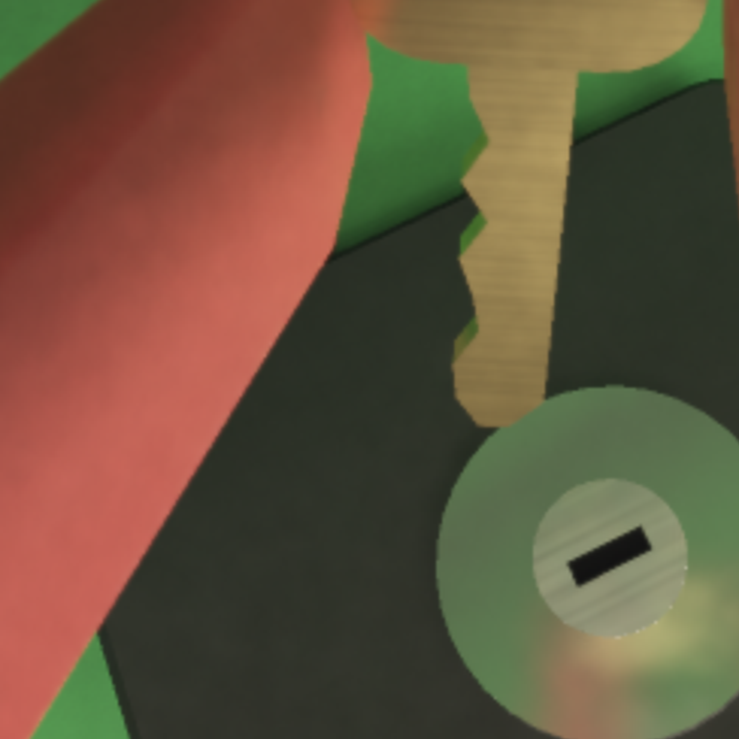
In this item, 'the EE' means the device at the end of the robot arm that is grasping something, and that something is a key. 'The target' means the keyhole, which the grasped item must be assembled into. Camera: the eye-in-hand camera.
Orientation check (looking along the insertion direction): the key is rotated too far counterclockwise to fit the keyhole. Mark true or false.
False

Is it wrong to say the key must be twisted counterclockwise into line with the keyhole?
No

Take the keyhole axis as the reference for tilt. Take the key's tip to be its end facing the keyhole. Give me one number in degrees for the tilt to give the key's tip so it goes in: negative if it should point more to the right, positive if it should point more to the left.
-16°

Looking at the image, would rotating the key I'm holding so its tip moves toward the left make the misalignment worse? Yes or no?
Yes

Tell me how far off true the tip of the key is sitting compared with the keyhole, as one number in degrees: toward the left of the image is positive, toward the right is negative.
16°

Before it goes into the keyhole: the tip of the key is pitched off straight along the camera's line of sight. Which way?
Toward the lens

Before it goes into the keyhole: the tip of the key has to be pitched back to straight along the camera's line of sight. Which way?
Away from the lens

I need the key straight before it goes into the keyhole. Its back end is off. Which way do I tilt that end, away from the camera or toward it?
Toward the camera.

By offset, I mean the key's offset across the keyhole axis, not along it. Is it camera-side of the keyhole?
No.

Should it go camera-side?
Yes.

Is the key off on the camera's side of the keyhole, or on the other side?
the other side

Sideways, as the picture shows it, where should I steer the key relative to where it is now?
Further right
